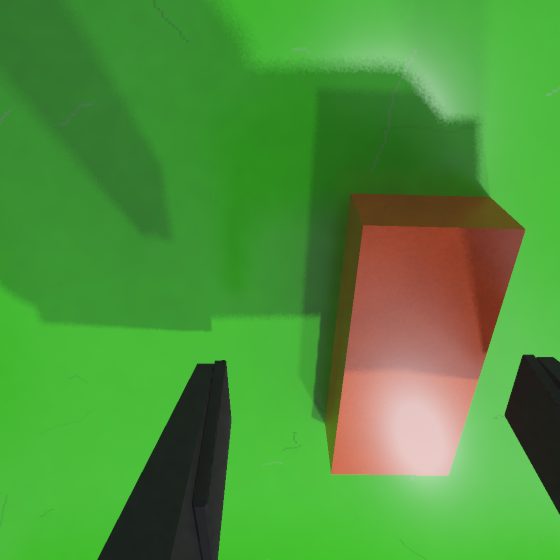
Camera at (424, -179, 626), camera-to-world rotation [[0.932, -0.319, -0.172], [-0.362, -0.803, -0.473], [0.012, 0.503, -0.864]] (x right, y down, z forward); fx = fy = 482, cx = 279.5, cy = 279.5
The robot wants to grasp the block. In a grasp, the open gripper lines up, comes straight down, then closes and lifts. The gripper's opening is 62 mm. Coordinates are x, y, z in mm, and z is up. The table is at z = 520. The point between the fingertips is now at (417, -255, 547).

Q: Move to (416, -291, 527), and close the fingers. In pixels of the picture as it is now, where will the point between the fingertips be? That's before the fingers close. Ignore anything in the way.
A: (391, 426)

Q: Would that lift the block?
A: Yes.

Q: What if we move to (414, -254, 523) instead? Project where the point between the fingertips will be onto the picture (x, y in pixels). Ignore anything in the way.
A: (343, 322)
